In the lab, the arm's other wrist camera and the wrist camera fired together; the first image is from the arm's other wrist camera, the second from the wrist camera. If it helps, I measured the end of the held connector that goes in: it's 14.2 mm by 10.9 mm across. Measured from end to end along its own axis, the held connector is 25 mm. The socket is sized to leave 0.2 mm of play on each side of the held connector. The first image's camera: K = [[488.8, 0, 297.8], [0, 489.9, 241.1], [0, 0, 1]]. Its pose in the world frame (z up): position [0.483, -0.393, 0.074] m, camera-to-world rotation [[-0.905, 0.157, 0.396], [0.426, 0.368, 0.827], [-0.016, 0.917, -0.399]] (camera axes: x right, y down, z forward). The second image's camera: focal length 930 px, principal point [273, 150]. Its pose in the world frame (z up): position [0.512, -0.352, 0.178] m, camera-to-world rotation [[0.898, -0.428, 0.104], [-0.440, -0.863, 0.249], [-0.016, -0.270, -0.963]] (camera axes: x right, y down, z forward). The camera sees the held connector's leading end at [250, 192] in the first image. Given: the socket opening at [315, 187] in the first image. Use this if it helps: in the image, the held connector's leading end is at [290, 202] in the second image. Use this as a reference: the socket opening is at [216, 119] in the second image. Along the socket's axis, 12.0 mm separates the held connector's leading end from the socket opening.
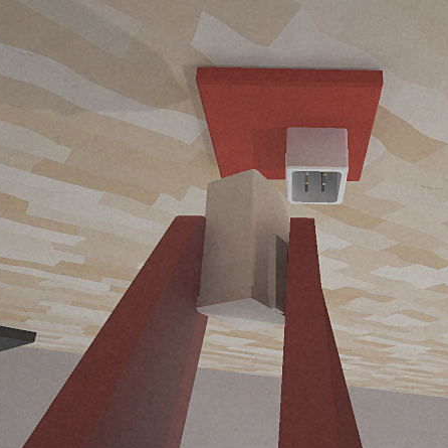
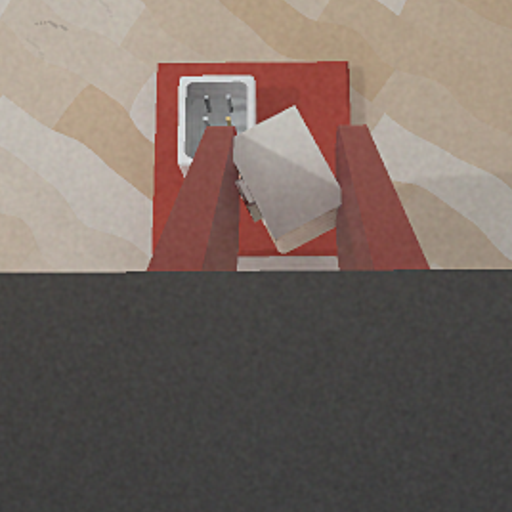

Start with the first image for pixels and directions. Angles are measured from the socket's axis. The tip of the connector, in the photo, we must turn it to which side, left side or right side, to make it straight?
right

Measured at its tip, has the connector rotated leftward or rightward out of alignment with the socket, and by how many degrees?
Leftward, 2°

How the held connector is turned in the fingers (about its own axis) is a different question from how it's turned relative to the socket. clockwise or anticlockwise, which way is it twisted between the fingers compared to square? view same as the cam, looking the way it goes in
anticlockwise

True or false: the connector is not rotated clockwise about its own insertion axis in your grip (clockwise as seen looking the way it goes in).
True

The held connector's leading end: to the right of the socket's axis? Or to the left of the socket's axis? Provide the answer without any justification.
left

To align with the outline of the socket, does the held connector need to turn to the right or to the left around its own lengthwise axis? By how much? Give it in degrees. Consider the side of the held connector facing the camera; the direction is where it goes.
27 degrees right

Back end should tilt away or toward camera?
away

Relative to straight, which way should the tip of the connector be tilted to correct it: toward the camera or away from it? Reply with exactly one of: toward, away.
toward

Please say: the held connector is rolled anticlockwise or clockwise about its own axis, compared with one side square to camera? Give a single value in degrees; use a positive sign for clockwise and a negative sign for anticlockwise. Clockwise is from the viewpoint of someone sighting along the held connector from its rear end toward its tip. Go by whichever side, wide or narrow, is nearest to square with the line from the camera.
-33

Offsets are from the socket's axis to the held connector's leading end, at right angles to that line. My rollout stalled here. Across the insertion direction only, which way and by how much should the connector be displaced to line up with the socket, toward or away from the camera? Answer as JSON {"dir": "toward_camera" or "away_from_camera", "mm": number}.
{"dir": "away_from_camera", "mm": 18}
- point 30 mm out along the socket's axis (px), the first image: [315, 310]
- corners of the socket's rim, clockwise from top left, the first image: [291, 170], [342, 171], [336, 202], [291, 201]
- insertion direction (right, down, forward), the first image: [0.02, -0.92, 0.40]
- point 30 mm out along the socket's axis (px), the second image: [201, 59]
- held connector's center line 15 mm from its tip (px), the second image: [287, 184]
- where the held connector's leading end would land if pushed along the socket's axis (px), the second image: [290, 217]
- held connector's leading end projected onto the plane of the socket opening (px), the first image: [253, 141]
